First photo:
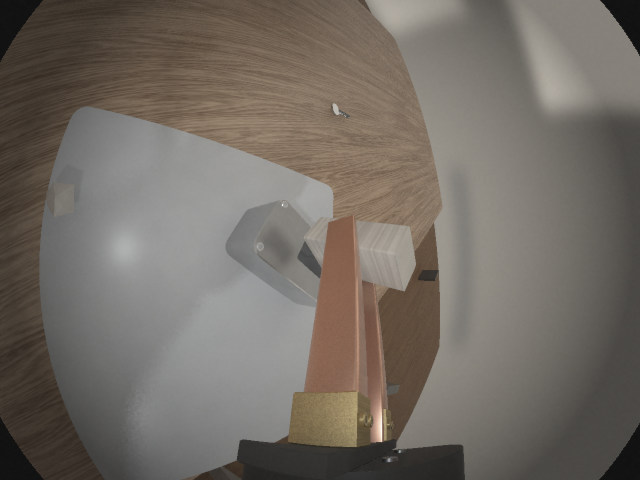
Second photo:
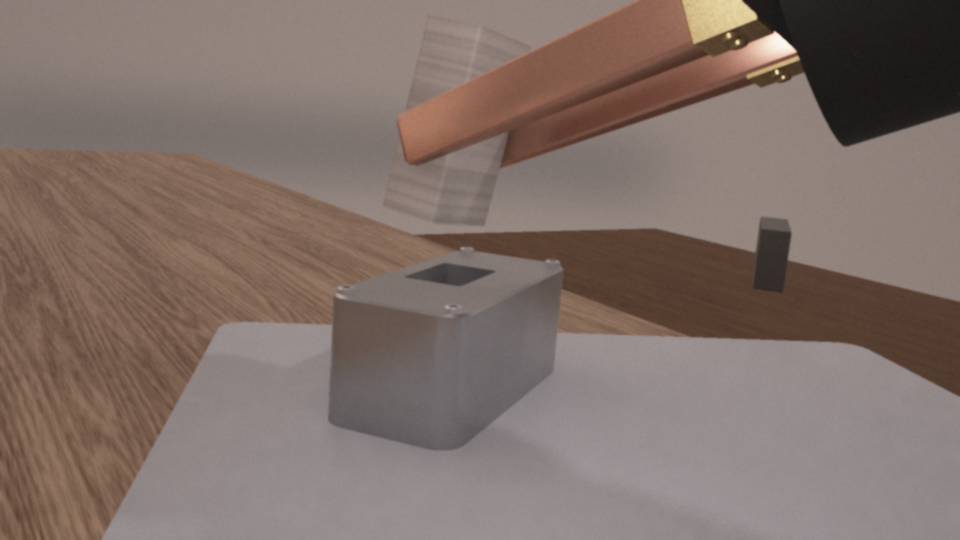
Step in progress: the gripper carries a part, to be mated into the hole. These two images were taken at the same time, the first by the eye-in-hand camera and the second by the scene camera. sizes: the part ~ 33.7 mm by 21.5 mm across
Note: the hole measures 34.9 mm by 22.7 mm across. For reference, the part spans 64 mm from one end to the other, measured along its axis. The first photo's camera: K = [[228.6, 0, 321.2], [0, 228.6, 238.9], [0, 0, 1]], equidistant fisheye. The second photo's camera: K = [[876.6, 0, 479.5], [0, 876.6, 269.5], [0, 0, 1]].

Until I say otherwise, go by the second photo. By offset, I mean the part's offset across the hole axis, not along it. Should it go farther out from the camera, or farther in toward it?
Farther out from the camera, 20.0 mm.
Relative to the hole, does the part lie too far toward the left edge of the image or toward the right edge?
It lies too far toward the left edge.
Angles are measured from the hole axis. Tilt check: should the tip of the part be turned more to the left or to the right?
right
